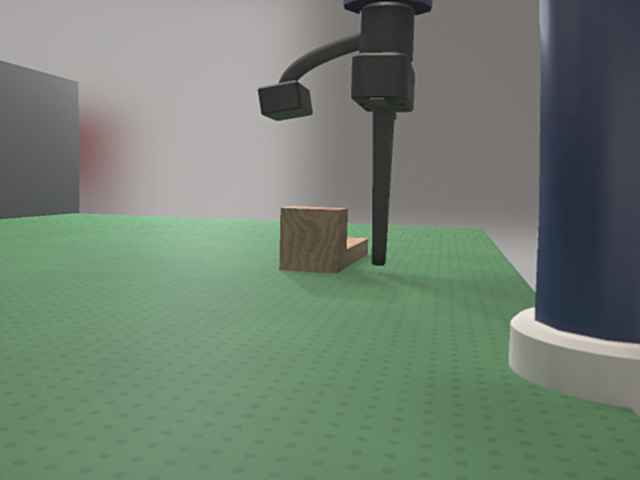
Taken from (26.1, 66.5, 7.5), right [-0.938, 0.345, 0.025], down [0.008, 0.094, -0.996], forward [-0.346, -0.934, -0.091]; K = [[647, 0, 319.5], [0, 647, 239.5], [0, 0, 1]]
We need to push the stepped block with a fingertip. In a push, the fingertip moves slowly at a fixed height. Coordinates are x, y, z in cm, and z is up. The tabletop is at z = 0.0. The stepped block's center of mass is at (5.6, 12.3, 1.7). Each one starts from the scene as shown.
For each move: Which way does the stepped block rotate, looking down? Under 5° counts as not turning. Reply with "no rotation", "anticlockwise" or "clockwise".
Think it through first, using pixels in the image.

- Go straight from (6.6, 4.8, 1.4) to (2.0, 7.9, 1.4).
Center of mass: (324, 244)
Path: (287, 241) to (341, 243)
Looking along the push, its line passes 5.7 cm left of the center of mass.
Pushing on the left turns it clockwise.
Answer: clockwise

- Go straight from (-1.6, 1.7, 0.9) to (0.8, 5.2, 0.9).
Center of mass: (324, 244)
Path: (350, 242) to (342, 245)
The line of the push goes through the center of mass.
That leaves almost no lever to turn it.
Answer: no rotation

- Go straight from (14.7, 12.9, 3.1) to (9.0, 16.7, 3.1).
Center of mass: (324, 244)
Path: (225, 229) to (304, 233)
Looking along the push, its line passes 5.6 cm right of the center of mass.
Pushing on the right turns it counterclockwise.
Answer: anticlockwise
